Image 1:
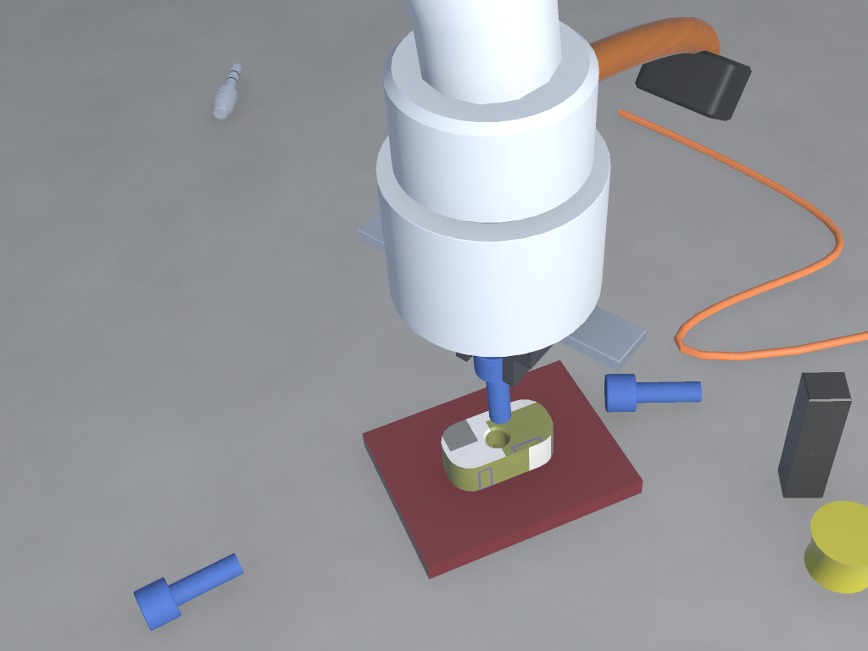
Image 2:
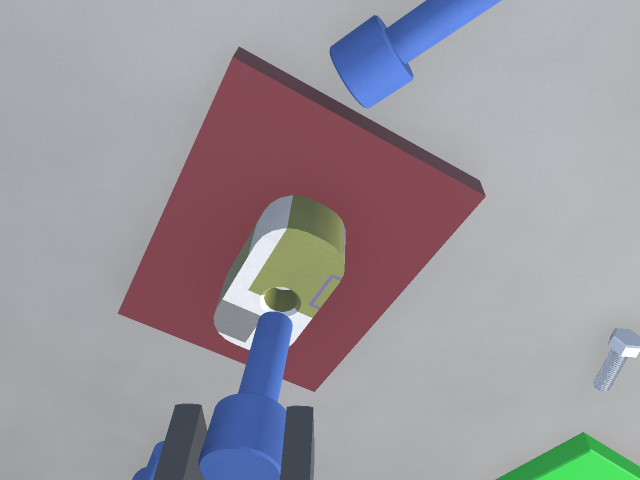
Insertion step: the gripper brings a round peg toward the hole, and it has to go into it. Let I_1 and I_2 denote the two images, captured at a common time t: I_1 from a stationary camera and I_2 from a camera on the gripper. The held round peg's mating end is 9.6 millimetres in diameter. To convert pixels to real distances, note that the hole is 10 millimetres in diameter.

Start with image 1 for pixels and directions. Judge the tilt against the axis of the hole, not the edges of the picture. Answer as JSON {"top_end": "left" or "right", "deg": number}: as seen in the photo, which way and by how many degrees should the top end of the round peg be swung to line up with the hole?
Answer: {"top_end": "right", "deg": 2}
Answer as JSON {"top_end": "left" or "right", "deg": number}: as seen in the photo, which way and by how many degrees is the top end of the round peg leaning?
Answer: {"top_end": "left", "deg": 2}
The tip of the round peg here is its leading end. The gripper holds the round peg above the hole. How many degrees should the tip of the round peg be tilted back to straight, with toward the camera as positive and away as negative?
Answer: -2°
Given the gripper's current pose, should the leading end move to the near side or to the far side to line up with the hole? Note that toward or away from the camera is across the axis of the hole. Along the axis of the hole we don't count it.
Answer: Near side
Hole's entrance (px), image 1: [496, 437]
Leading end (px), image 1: [500, 415]
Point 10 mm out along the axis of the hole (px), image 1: [496, 423]
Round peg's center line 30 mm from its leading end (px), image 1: [496, 368]
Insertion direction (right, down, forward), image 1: [0.07, 0.69, 0.72]
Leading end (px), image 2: [275, 324]
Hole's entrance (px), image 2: [280, 302]
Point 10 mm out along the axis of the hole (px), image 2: [276, 326]
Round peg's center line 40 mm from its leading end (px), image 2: [243, 456]
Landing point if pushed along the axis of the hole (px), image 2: [280, 294]
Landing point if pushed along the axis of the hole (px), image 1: [501, 433]
